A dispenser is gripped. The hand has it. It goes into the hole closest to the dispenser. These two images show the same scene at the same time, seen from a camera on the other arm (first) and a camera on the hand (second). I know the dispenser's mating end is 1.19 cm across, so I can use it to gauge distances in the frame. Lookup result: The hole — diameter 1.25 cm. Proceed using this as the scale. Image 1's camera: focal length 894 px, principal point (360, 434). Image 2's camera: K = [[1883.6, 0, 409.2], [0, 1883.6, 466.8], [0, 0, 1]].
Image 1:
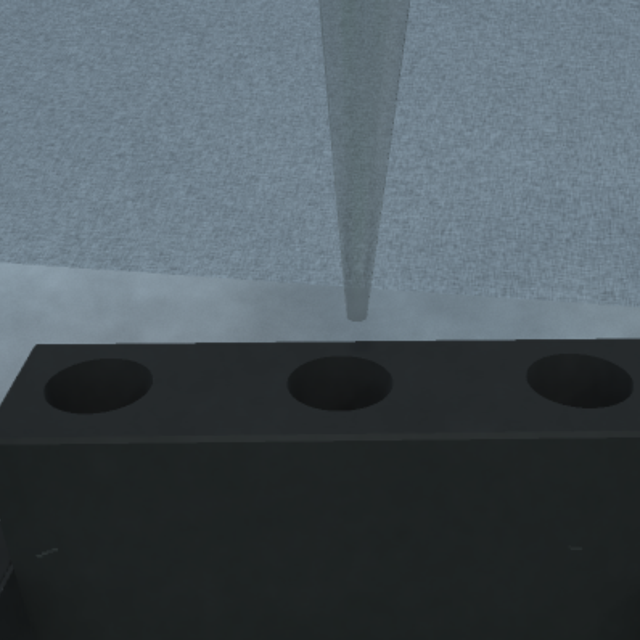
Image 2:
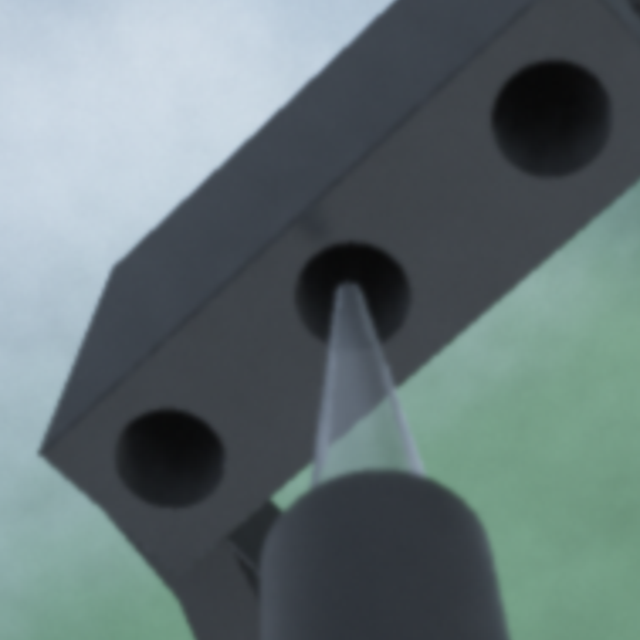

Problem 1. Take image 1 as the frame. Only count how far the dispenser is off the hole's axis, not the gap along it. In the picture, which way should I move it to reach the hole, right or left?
left
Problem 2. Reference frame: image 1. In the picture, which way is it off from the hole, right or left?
right
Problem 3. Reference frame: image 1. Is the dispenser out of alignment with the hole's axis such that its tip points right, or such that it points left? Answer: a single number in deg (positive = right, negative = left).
-1
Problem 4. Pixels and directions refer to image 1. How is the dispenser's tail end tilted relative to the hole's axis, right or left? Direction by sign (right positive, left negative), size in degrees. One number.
+1
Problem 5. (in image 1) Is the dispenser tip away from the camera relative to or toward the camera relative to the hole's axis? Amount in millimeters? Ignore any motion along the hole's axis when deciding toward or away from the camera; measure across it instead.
Away, 2.4 mm
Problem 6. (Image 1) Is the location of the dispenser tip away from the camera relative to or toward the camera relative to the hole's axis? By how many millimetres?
Away, 2.4 mm
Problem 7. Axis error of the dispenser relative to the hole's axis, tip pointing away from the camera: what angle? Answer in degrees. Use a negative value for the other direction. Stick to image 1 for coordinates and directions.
+4
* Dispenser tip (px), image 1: (356, 316)
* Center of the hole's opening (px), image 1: (340, 382)
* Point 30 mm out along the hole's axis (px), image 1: (336, 120)
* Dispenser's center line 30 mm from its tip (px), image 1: (363, 41)
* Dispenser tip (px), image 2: (348, 294)
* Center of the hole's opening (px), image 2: (353, 296)
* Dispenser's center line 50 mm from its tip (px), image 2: (374, 545)
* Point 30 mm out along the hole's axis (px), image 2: (344, 414)
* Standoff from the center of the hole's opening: 7.4 mm
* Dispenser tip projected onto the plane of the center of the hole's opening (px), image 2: (350, 268)
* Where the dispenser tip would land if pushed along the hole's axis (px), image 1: (356, 371)
